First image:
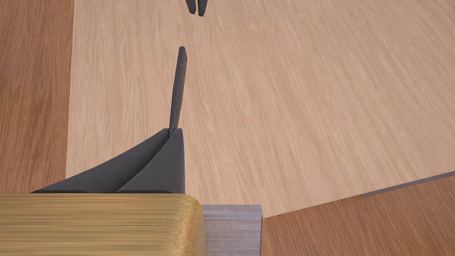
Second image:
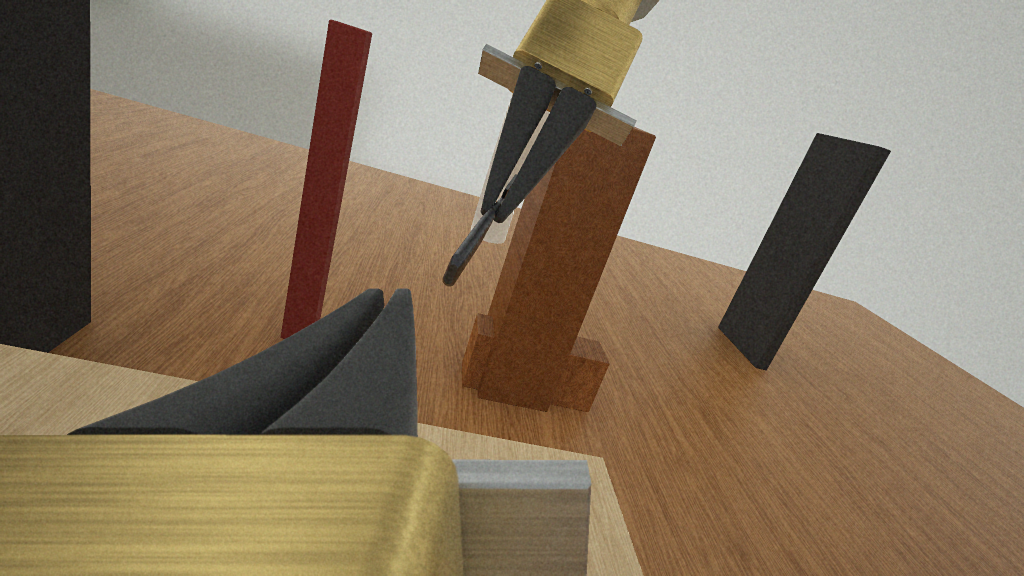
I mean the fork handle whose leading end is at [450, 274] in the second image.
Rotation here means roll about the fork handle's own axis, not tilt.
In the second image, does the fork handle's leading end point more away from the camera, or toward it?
Toward

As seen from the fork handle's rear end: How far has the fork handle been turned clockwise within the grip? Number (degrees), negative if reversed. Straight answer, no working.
0
